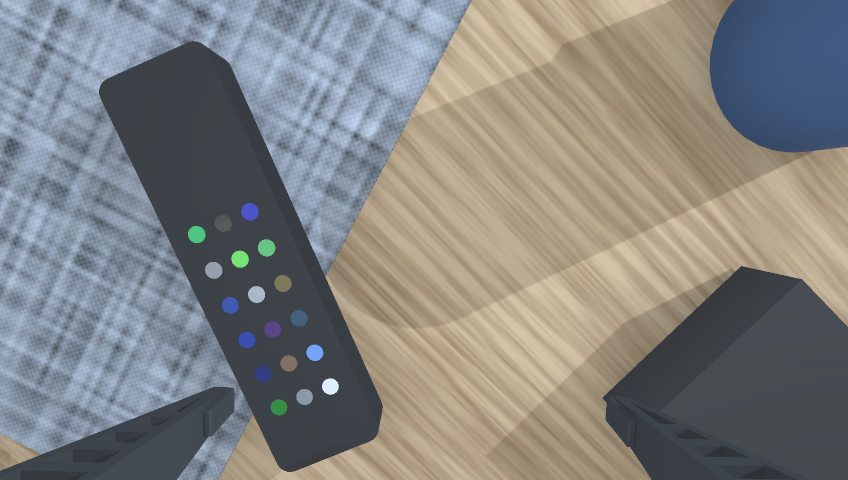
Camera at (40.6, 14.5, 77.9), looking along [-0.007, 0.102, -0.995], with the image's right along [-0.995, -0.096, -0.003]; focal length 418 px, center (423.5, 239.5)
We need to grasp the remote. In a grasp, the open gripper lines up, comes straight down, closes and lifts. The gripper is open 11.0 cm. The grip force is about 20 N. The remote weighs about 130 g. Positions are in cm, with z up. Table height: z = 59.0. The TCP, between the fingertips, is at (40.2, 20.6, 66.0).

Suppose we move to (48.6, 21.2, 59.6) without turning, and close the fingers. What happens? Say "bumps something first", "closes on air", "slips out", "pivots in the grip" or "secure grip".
secure grip
